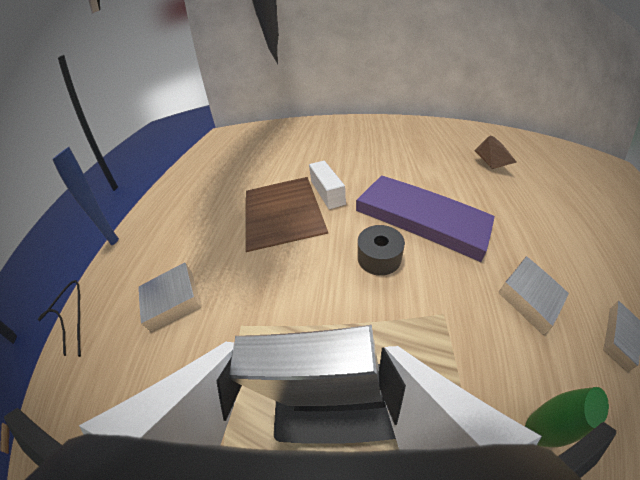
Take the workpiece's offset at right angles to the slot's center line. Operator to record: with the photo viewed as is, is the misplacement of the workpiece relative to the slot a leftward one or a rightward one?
Leftward
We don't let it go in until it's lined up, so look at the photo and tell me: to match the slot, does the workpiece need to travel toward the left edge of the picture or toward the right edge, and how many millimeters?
Toward the right edge, 4.1 mm
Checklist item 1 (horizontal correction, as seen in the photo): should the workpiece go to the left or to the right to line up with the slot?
Right
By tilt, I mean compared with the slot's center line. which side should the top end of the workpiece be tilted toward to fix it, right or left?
right
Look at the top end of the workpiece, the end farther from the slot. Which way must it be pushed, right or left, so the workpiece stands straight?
Right
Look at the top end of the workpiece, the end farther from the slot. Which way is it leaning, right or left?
Left
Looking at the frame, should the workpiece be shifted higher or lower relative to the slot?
Lower
